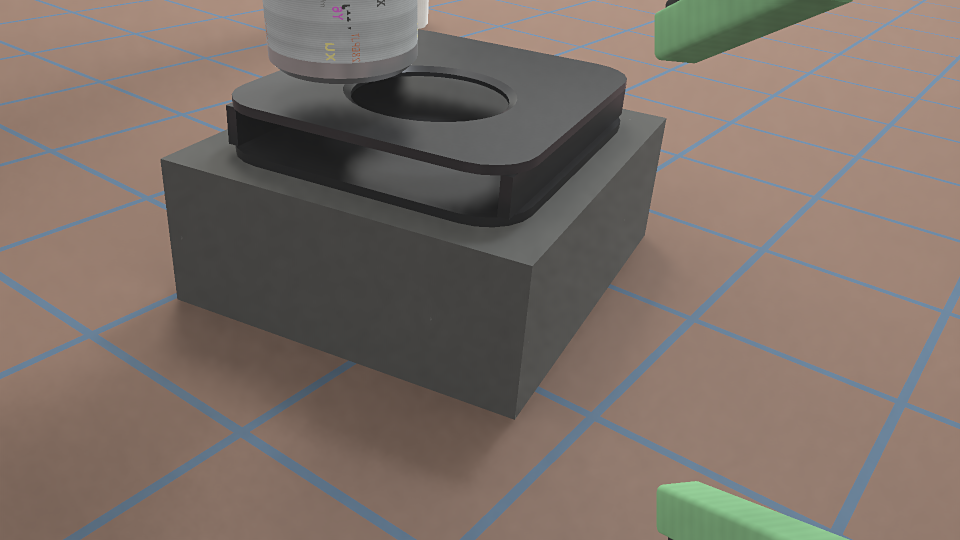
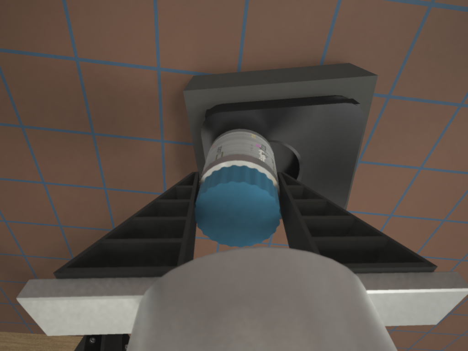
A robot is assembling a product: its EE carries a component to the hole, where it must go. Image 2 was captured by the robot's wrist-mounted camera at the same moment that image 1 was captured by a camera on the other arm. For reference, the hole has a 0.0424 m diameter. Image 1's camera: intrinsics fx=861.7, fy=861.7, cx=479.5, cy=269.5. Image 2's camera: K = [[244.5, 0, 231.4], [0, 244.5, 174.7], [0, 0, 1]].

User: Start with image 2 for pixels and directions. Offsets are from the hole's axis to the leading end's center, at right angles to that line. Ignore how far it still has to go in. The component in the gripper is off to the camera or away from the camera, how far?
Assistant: To the camera, 18.1 mm.
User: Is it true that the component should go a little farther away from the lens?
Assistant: Yes
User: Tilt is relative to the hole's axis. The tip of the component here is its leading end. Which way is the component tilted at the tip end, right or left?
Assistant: Right
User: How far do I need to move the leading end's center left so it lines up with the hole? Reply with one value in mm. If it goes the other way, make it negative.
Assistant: -14.4
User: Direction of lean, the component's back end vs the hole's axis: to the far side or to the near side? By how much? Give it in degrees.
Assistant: 1° to the near side
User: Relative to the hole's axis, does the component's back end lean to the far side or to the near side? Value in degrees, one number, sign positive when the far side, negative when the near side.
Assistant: -1
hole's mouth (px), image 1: [430, 91]
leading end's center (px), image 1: [344, 61]
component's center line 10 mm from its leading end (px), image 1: [342, 22]
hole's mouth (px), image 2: [266, 172]
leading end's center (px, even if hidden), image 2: [240, 158]
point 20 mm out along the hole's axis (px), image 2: [270, 191]
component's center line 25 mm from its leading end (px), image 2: [239, 182]
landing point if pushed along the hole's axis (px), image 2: [240, 151]
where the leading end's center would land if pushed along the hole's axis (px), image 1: [344, 94]
